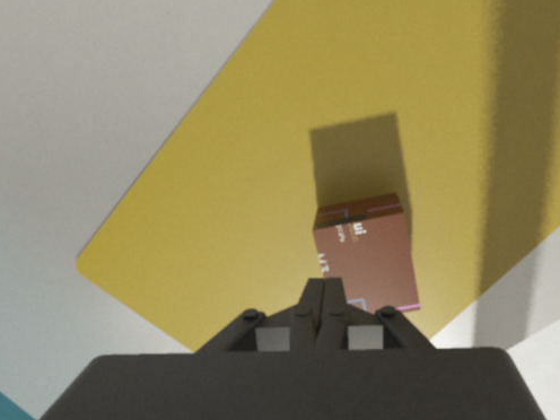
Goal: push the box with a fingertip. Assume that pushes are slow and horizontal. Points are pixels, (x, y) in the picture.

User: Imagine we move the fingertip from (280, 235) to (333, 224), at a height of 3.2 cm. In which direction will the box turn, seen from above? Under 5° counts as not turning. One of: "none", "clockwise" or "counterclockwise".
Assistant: clockwise
